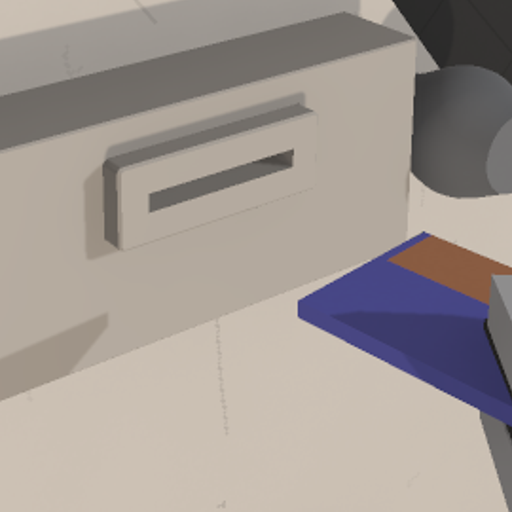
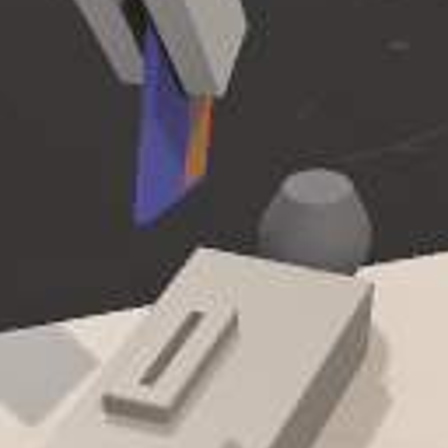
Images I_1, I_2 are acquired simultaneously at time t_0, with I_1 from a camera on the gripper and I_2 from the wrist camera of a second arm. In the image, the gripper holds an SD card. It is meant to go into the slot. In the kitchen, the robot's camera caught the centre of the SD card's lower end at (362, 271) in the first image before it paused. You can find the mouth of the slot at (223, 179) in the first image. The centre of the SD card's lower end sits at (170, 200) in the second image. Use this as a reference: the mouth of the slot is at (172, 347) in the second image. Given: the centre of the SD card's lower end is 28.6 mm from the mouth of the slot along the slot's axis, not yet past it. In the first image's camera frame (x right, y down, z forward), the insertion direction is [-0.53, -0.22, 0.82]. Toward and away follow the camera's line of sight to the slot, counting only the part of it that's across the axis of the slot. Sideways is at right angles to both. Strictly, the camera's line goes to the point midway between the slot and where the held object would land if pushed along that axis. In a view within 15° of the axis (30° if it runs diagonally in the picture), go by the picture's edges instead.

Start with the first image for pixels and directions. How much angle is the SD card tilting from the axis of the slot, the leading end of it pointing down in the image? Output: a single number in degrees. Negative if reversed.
6
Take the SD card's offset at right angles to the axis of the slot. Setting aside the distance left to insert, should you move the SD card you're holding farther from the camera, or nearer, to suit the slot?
Farther
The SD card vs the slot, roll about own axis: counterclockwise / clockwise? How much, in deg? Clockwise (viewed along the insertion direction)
Clockwise, 1 deg
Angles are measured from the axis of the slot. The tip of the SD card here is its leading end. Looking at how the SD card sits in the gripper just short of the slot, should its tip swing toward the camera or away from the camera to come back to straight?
Its tip should swing 8° away from the camera.
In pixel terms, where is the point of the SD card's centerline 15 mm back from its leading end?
(474, 322)
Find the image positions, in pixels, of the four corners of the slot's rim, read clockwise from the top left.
(148, 193), (293, 148), (293, 166), (149, 213)
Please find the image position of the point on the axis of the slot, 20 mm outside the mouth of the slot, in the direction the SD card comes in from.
(322, 238)
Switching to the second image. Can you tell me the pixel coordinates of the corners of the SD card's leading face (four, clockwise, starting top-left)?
(134, 222), (192, 178), (204, 180), (146, 224)
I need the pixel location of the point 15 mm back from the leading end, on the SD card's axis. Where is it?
(177, 106)
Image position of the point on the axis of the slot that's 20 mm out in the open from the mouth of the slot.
(173, 244)
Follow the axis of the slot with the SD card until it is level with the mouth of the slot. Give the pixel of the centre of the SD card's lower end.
(170, 352)
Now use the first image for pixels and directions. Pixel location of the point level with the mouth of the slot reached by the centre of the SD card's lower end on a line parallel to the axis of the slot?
(215, 182)
